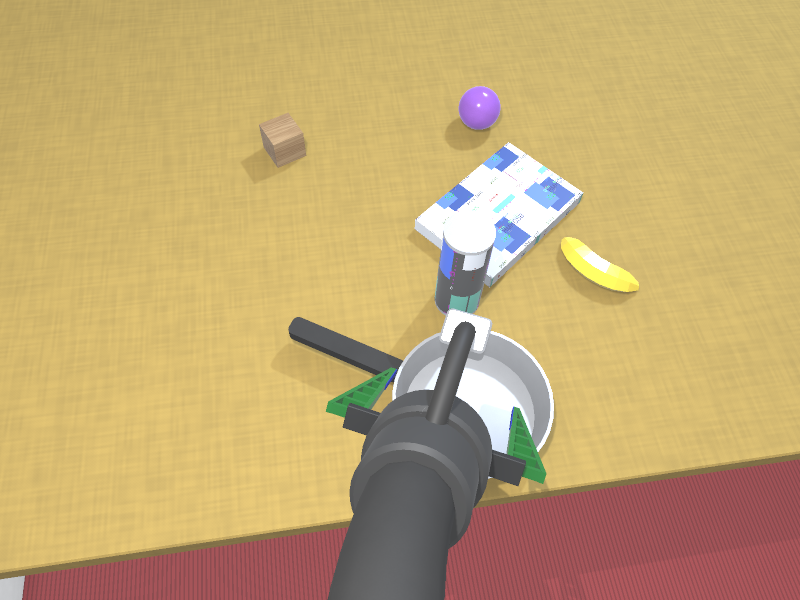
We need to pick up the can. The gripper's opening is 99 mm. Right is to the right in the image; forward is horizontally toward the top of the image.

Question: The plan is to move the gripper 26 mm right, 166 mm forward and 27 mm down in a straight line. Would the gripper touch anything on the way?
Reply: No
